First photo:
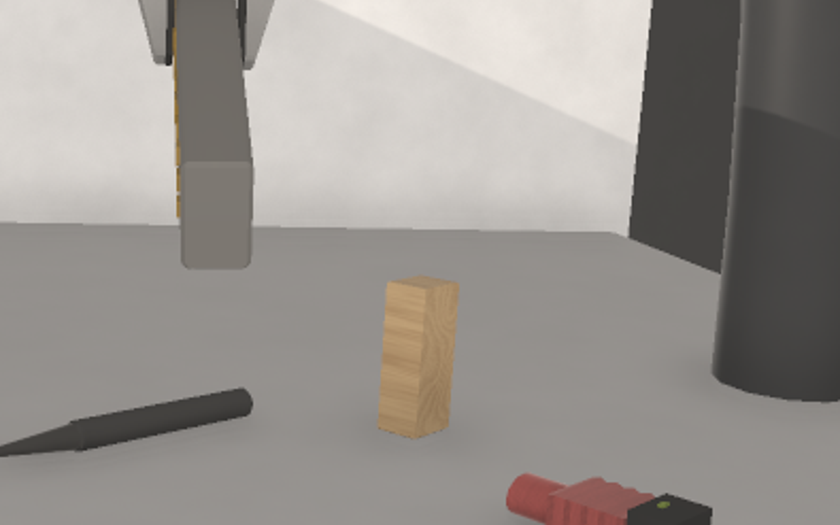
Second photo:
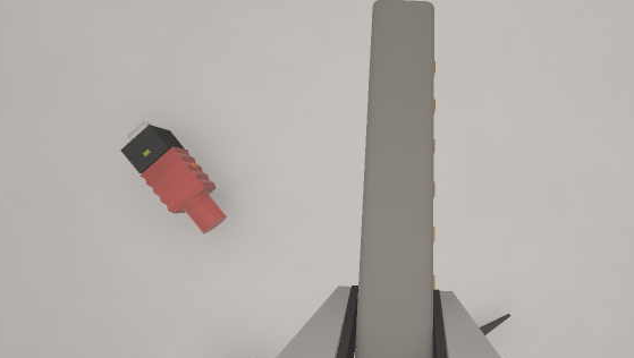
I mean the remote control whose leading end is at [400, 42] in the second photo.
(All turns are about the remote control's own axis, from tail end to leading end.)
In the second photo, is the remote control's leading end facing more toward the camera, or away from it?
Away

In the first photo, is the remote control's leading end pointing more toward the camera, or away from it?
Toward

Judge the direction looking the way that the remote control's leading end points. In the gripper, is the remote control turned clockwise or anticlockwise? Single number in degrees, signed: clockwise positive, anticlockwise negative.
+3
